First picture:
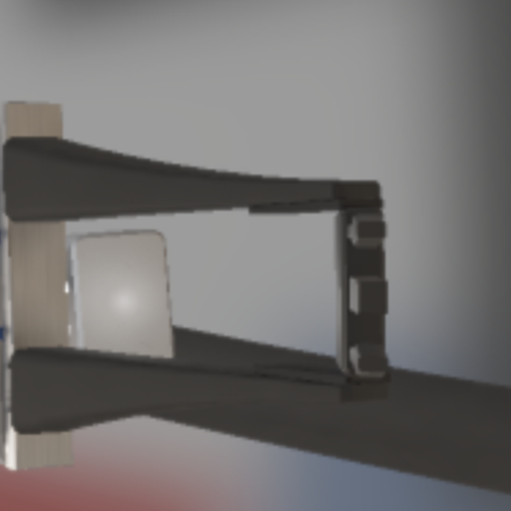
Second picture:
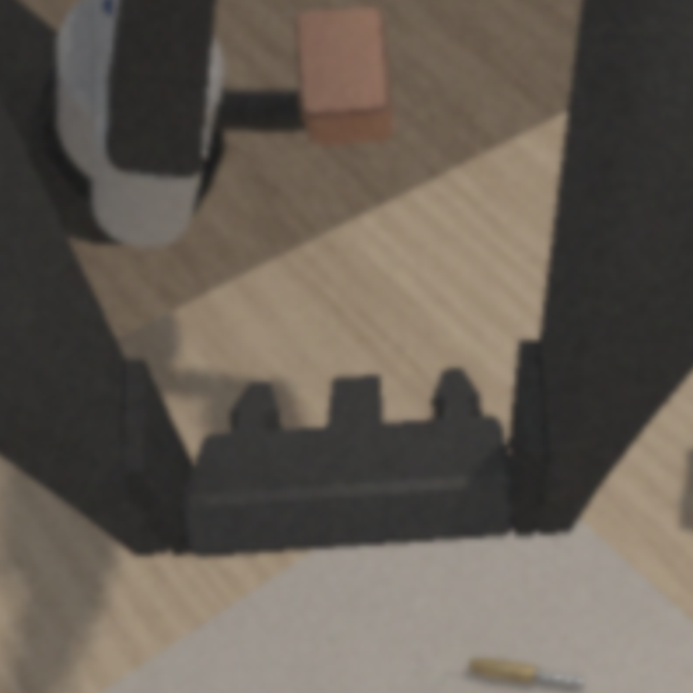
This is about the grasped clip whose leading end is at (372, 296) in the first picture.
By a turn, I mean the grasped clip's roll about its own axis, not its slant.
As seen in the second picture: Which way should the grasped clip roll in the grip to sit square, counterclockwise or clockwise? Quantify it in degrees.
1 degree clockwise
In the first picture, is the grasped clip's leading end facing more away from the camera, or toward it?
Toward
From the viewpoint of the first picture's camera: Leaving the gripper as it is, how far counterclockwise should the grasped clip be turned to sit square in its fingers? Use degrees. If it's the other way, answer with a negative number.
1
